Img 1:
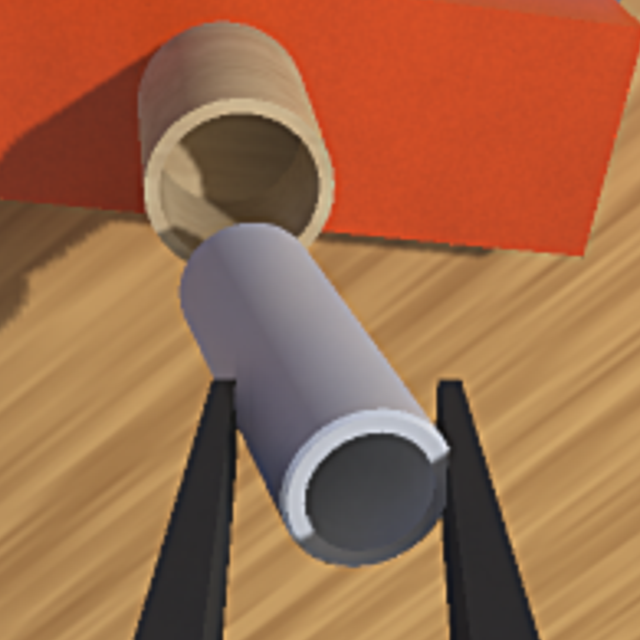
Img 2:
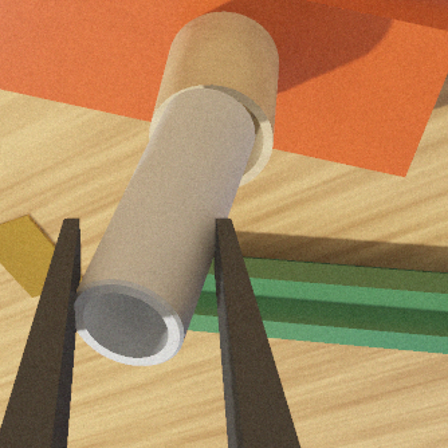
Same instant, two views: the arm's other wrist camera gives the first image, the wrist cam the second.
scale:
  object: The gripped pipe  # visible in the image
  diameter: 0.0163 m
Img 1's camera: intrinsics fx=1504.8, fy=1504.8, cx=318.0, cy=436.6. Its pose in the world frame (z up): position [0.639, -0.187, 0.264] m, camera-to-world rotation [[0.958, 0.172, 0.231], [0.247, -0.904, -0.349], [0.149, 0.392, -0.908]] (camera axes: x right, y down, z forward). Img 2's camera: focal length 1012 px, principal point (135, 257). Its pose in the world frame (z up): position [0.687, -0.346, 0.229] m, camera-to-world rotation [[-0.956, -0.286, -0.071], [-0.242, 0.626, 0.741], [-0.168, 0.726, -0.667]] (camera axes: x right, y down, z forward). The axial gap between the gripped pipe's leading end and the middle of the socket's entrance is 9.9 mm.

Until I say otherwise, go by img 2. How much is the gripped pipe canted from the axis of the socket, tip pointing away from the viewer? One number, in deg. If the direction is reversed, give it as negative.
-4
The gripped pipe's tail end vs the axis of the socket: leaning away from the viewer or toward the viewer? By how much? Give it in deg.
Away, 4°
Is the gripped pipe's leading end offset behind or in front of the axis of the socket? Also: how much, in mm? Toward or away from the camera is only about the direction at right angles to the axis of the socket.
In front, 8.1 mm
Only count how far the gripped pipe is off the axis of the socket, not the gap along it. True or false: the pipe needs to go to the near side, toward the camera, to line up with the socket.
False
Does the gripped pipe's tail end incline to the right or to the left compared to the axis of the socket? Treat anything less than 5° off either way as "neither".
Left
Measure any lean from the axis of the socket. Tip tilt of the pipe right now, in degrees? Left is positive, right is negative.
-8°
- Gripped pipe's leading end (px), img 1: (248, 288)
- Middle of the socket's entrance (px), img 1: (239, 190)
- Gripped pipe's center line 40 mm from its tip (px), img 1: (343, 448)
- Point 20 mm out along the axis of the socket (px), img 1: (255, 262)
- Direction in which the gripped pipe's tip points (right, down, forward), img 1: [-0.27, -0.46, 0.85]
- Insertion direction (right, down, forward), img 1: [-0.13, -0.53, 0.84]
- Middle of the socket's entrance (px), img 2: (210, 140)
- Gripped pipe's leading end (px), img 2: (208, 129)
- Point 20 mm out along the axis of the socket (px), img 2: (200, 202)
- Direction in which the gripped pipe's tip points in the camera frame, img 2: [0.28, -0.64, 0.71]
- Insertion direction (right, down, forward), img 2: [0.15, -0.62, 0.77]
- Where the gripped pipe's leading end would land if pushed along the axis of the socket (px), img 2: (213, 100)
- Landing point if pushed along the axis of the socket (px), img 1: (241, 252)
